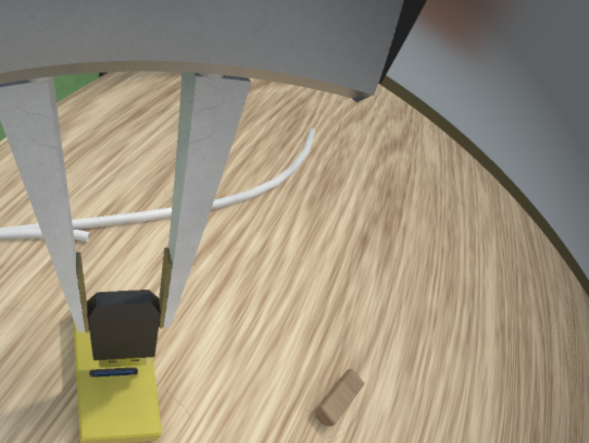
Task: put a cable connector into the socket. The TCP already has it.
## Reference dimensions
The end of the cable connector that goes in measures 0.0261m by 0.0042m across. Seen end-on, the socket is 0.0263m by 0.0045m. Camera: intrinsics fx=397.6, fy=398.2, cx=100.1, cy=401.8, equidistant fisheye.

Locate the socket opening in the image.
(113, 372)
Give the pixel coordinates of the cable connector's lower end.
(123, 363)
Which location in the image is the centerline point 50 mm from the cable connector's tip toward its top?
(123, 302)
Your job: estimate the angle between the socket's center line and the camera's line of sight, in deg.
21 deg
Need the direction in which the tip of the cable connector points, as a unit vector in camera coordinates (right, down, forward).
[0.05, 0.42, 0.91]
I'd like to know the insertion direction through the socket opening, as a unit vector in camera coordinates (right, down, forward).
[-0.03, 0.27, 0.96]
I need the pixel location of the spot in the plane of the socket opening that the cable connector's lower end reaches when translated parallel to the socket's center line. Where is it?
(122, 368)
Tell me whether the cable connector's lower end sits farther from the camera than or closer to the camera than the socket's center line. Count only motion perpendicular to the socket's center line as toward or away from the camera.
farther
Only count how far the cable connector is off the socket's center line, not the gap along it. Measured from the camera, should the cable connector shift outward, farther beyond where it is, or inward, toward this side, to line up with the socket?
Inward
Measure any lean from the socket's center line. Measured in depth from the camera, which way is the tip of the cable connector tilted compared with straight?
Toward the camera
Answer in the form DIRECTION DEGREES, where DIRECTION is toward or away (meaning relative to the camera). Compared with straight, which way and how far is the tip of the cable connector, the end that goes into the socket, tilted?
toward 8
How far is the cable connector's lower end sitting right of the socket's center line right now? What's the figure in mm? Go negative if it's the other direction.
4.1
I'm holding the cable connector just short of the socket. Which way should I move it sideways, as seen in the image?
Left.
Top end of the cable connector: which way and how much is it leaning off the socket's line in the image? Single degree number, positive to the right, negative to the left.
-6°
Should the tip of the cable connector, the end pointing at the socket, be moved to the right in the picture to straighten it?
No
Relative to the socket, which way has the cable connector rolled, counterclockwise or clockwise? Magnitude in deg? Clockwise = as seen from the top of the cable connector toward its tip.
clockwise, 2 deg
